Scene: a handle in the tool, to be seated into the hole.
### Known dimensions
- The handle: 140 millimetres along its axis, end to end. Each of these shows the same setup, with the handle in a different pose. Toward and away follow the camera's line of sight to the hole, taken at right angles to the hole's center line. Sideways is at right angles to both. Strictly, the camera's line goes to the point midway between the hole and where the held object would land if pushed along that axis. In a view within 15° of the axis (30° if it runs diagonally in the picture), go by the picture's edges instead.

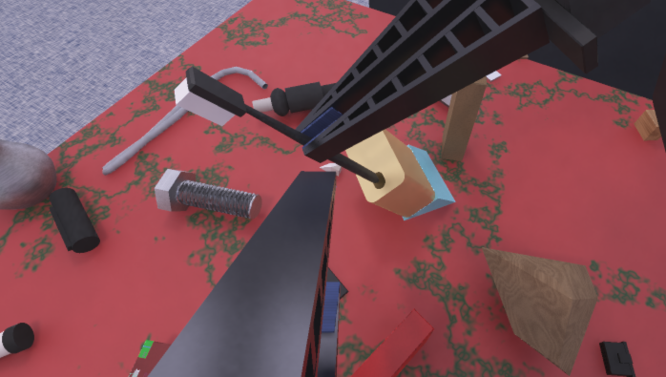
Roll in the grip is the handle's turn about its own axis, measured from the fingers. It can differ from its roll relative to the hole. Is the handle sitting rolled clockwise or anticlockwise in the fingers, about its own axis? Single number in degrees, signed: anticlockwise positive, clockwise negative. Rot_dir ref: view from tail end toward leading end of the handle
0
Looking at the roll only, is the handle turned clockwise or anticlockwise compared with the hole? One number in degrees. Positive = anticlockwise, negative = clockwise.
0
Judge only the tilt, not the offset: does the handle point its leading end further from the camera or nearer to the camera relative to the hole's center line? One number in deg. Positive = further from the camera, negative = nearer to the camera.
0
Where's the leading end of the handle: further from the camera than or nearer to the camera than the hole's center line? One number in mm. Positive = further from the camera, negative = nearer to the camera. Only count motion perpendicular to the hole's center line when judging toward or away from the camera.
0.0
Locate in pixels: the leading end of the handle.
(376, 179)
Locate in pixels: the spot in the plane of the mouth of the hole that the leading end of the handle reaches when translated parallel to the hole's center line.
(378, 180)
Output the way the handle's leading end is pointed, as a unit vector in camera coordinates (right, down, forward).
[0.50, 0.31, 0.81]

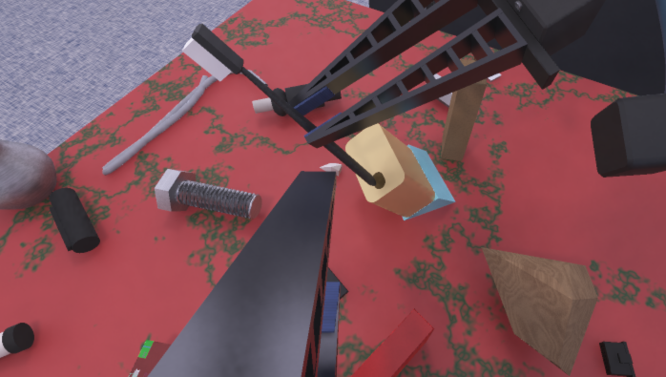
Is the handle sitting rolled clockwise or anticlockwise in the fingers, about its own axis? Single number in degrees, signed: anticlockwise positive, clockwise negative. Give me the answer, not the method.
-1
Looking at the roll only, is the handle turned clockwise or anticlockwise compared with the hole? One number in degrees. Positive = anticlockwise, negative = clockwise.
-3
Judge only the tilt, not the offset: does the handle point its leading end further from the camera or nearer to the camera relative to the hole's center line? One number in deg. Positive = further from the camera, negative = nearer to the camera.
-15
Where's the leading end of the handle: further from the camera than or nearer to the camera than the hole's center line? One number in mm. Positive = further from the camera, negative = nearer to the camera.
+1.3
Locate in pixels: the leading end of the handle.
(374, 183)
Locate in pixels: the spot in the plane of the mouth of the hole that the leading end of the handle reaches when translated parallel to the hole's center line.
(375, 183)
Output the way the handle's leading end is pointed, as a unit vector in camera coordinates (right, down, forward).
[0.57, 0.54, 0.62]

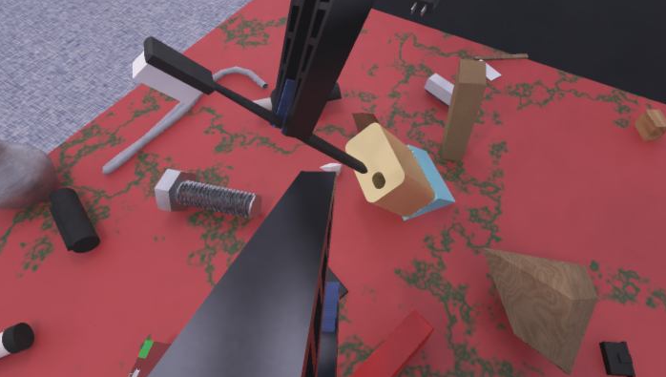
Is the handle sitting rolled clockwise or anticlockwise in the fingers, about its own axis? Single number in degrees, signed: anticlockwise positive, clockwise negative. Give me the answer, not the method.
-27
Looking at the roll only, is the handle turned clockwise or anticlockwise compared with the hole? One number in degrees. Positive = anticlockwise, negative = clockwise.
0
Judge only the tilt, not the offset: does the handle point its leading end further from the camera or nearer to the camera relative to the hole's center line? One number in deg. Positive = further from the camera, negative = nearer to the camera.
0
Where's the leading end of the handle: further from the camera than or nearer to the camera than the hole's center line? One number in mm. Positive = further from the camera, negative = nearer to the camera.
-0.7
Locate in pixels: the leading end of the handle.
(365, 169)
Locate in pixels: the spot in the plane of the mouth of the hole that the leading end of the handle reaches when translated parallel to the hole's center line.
(380, 178)
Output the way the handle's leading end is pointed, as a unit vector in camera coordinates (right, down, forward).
[0.50, 0.31, 0.81]

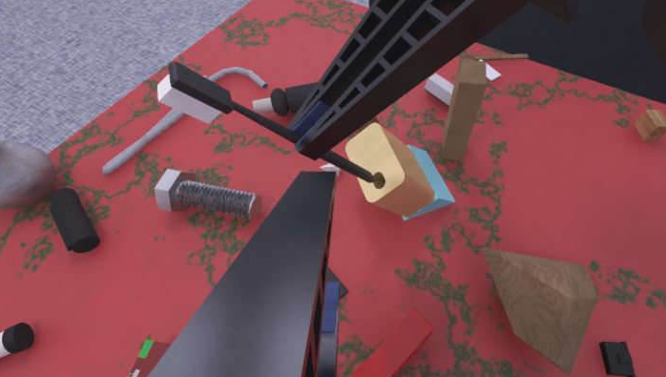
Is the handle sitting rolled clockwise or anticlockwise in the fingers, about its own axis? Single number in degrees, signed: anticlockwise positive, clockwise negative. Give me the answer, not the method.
-10
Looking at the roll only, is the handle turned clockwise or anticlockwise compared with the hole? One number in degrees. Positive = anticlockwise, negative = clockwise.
0
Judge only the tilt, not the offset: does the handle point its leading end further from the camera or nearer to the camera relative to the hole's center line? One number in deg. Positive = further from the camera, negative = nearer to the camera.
0
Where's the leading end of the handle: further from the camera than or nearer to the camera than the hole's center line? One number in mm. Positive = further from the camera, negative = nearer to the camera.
-1.5
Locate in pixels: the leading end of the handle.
(372, 178)
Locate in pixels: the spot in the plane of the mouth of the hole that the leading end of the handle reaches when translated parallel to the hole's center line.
(379, 182)
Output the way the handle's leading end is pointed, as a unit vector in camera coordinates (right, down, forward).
[0.50, 0.31, 0.81]

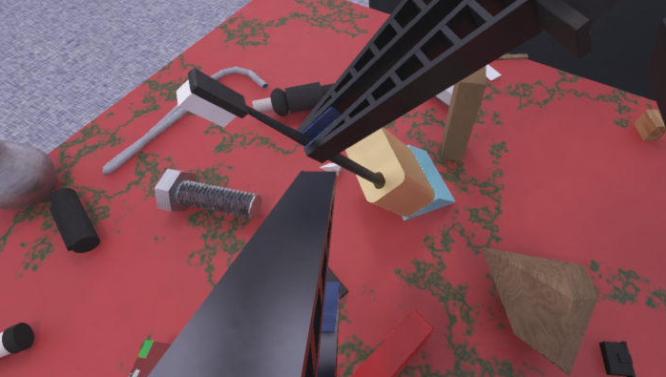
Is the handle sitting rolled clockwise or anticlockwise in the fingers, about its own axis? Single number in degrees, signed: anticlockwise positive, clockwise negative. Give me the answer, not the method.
-4
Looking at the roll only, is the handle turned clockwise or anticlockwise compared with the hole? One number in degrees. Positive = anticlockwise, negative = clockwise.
0
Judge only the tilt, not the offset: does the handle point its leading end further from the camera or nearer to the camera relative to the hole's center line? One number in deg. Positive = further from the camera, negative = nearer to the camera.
0
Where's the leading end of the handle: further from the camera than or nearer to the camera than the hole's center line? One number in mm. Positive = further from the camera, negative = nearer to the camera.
+0.1
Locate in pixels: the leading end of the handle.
(377, 179)
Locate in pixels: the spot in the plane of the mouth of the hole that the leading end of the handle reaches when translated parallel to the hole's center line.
(378, 180)
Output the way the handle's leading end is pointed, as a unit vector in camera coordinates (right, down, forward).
[0.50, 0.31, 0.81]

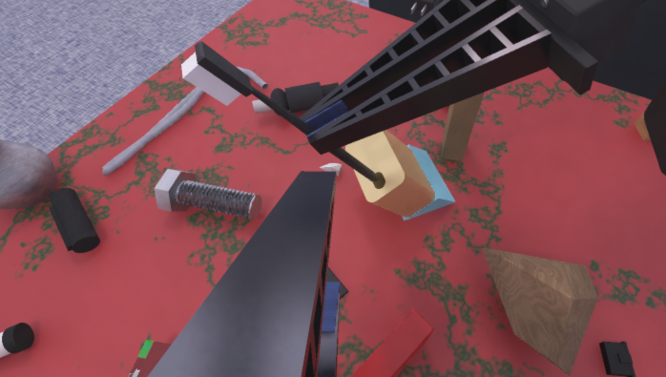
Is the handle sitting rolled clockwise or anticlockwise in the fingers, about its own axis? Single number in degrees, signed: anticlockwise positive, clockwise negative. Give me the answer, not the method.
0
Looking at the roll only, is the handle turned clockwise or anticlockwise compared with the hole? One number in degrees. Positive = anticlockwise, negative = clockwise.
+2
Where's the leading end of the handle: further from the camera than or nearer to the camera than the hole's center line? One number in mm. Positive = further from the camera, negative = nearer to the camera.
0.0
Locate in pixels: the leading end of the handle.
(375, 178)
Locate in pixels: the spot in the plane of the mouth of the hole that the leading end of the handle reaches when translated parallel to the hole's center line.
(378, 180)
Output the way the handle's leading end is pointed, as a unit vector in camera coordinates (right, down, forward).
[0.46, 0.38, 0.80]

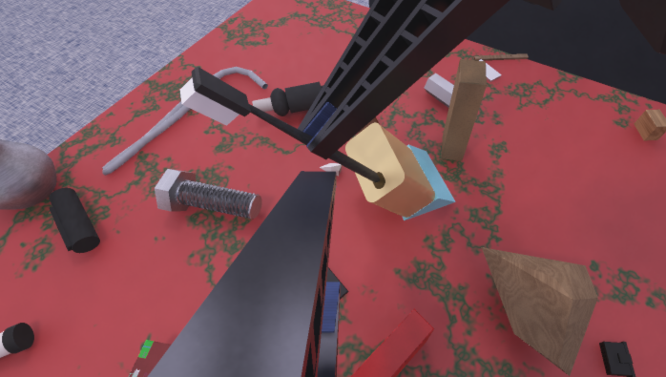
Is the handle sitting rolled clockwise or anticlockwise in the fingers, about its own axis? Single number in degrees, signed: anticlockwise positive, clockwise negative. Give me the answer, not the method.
-16
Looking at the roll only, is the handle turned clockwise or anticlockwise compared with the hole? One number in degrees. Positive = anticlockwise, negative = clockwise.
0
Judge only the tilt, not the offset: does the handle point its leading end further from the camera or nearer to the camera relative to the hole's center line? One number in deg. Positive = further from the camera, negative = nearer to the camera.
0
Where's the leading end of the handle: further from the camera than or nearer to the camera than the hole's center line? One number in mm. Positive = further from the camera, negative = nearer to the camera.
+1.3
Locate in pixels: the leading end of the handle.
(377, 178)
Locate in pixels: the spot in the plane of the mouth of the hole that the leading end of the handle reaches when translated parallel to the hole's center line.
(377, 178)
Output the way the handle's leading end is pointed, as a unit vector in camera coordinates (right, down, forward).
[0.49, 0.31, 0.81]

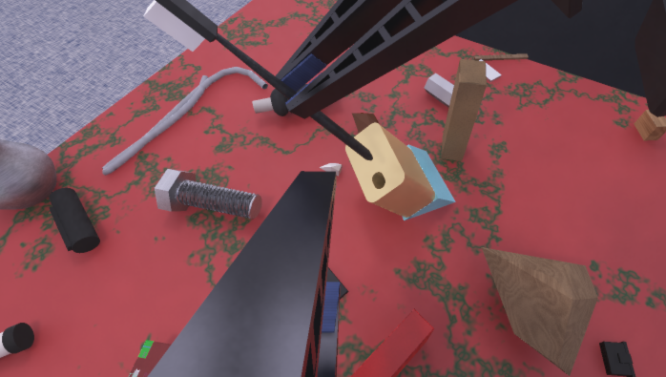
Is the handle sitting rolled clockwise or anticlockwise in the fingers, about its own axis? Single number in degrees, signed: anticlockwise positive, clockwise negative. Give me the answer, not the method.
0
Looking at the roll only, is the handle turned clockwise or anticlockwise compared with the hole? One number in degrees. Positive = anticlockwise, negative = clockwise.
0
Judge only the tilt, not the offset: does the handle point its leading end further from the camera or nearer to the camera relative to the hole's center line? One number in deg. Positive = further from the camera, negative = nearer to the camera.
-11
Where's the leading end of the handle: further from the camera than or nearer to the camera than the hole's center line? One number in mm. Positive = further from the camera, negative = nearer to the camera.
-0.4
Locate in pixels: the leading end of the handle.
(370, 157)
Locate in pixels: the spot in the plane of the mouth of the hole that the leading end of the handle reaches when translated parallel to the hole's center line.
(386, 167)
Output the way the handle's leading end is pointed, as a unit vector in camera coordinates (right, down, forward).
[0.57, 0.46, 0.68]
